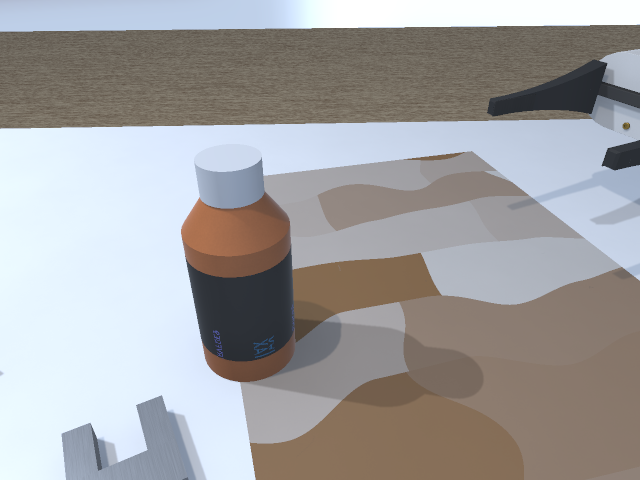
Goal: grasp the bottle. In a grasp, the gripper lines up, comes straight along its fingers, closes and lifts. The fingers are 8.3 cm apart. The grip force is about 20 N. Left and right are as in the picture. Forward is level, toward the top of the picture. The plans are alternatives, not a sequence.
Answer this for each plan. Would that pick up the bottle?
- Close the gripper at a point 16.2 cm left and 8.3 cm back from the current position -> No
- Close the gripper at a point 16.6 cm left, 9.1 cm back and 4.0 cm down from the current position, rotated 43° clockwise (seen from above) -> Yes
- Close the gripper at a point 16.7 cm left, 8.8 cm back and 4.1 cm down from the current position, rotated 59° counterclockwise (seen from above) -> Yes
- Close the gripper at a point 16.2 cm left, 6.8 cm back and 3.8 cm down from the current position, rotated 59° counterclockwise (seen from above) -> No
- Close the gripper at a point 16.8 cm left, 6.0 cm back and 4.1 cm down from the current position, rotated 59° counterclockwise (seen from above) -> No
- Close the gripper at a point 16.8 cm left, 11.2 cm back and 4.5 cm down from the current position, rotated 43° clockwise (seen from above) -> No
